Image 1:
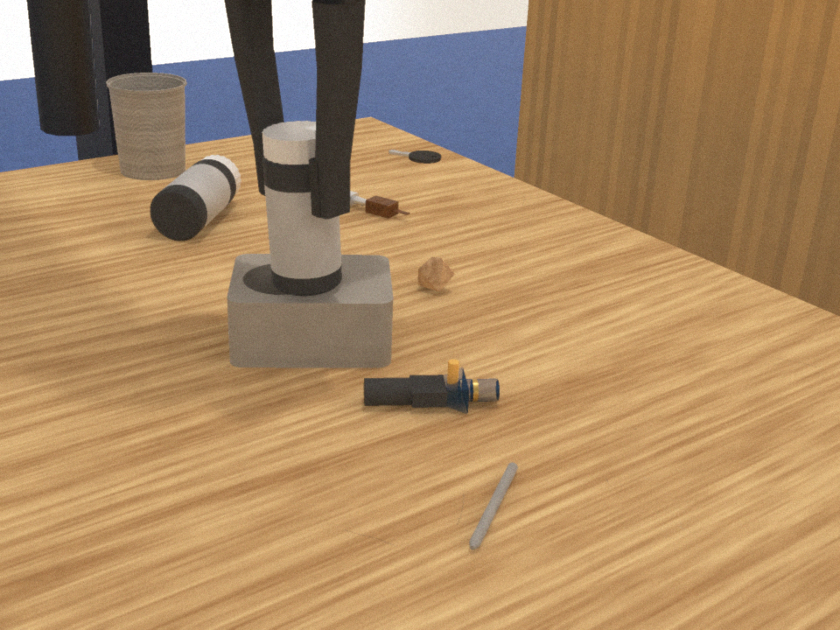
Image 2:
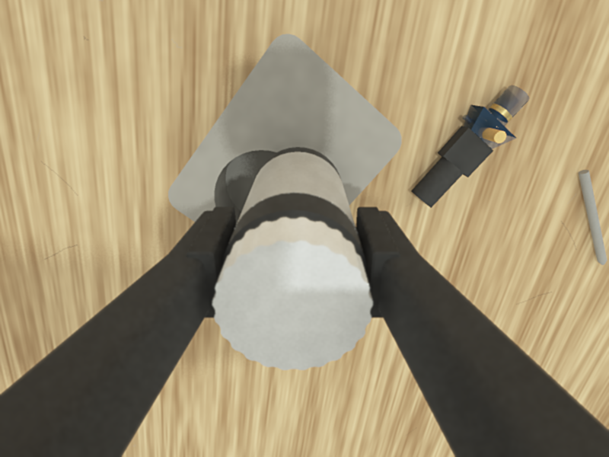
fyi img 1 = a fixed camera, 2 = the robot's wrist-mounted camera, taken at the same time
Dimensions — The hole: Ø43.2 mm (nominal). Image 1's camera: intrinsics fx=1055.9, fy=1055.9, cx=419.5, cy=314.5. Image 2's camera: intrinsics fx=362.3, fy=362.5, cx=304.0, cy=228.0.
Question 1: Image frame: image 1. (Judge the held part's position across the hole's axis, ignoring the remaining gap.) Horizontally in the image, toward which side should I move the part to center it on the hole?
The left.
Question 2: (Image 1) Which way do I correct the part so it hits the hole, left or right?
left
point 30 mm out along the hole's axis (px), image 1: [281, 227]
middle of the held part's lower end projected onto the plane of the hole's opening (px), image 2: [298, 188]
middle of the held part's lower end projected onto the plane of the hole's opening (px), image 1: [307, 285]
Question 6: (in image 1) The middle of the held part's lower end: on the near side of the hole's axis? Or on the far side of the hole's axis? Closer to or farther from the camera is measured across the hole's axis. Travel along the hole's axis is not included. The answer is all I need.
near side
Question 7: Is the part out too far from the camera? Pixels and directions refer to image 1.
No
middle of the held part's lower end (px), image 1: [307, 282]
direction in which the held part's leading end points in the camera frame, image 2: [0.00, -0.42, 0.91]
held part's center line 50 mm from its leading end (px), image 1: [301, 194]
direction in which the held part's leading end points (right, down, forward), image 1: [0.01, 0.90, 0.44]
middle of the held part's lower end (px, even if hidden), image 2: [298, 189]
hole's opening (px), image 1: [282, 278]
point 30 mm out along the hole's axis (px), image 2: [257, 224]
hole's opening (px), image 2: [263, 199]
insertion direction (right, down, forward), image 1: [-0.04, 0.90, 0.43]
